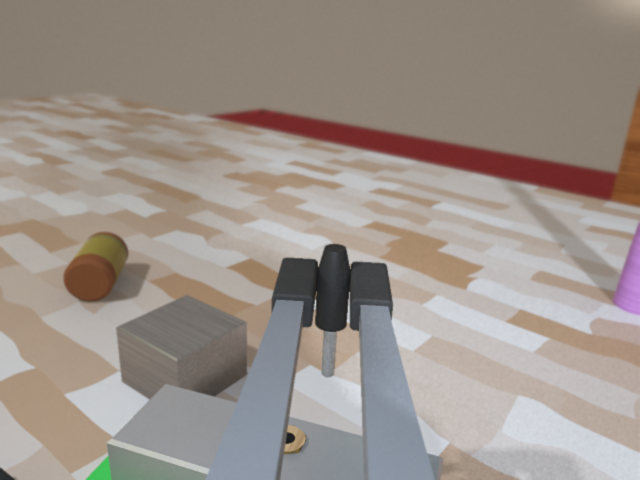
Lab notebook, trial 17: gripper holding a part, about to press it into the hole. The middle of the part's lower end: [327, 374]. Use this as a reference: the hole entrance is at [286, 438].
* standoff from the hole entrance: 9 mm
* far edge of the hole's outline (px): [287, 432]
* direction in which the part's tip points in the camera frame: [-0.05, 0.93, 0.36]
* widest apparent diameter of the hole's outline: 17 px
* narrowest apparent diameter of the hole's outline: 12 px
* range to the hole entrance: 16.3 cm
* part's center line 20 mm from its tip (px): [331, 317]
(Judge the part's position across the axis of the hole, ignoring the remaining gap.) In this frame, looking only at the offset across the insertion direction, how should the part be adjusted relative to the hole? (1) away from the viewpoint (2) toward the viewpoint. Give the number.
2
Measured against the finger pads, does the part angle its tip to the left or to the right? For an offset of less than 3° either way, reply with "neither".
neither
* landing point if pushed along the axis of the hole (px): [326, 399]
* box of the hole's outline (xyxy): [278, 432, 295, 444]
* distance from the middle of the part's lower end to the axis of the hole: 21 mm
